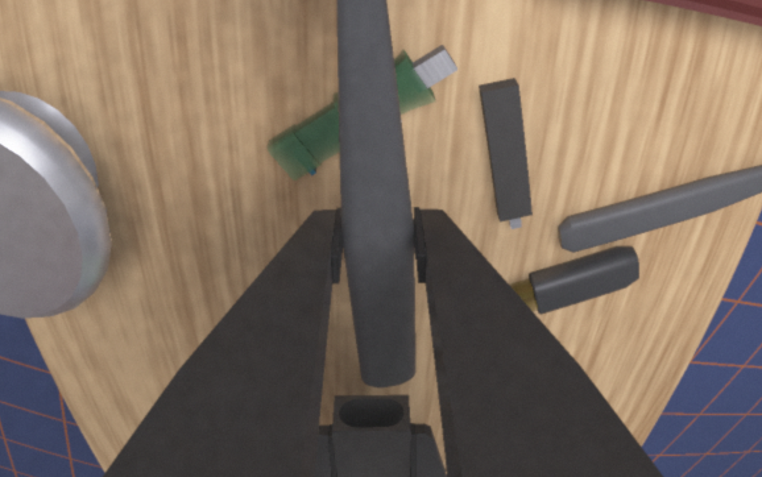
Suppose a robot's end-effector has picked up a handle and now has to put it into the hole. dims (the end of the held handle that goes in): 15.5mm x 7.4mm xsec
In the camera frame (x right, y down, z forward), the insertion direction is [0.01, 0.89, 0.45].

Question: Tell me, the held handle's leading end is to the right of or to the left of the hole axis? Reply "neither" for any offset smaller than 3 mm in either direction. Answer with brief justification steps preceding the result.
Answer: Leading end at (389, 380), hole at (371, 412)
Gap along the axis ≈ 13.3 mm
Pushed straight in, it lands at (389, 409)
Its miss has a component of 18.3 px right
Scale that way ≈ 3.35 px/mm
Offset = 18.3 / 3.35 = 5.5 mm
Answer: Right

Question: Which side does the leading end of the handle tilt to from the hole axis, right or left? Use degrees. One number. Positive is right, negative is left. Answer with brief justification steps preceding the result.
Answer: Leading end at (389, 380)
50 mm back along its center line: (380, 266)
If it were straight, that would be at (386, 238)
The difference has a component of 7.3 px left
At about 4.34 px/mm, that's 7.3 / 4.34 = 1.7 mm
Its rear end leans asin(1.7 / 50) = 2° that way, so its leading end points right
Answer: 2

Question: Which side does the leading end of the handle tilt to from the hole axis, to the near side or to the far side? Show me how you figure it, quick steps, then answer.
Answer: Leading end at (389, 380)
50 mm back along its center line: (380, 266)
If it were straight, that would be at (386, 238)
The difference has a component of 24.8 px to the near side
At about 2.54 px/mm, that's 24.8 / 2.54 = 9.8 mm
Its rear end leans asin(9.8 / 50) = 11° that way, so its leading end points to the far side
Answer: Far side

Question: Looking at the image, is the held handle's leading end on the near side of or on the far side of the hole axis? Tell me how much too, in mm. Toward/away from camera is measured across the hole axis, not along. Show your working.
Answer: Leading end at (389, 380), hole at (371, 412)
Gap along the axis ≈ 13.3 mm
Pushed straight in, it lands at (389, 409)
Its miss has a component of 3.1 px to the far side
Scale that way ≈ 2.52 px/mm
Offset = 3.1 / 2.52 = 1.2 mm
Answer: Far side, 1.2 mm

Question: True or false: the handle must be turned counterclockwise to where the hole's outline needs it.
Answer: False

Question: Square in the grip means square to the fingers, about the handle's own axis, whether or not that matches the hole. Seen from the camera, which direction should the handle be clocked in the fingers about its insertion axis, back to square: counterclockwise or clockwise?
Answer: clockwise

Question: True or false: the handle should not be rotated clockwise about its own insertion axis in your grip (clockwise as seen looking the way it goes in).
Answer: False

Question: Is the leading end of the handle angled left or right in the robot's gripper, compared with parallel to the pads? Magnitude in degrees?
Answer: Right, 3°
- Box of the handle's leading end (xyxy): [372, 372, 405, 388]
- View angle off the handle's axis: 31°
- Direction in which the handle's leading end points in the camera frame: [0.04, 0.78, 0.62]
